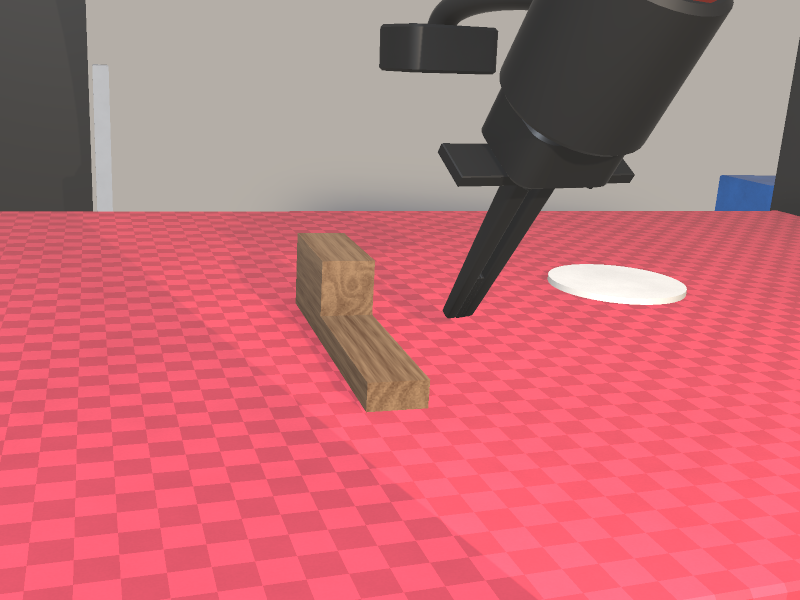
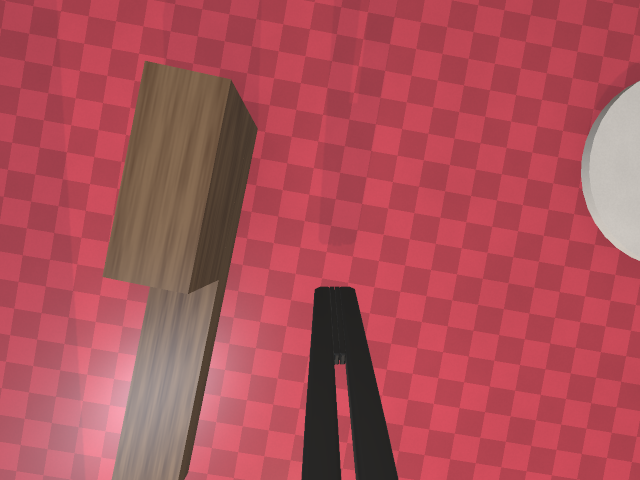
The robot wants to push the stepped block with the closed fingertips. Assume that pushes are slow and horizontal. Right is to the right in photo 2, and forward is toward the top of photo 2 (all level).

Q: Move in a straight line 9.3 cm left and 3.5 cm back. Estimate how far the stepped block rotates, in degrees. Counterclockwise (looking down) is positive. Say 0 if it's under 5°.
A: -26
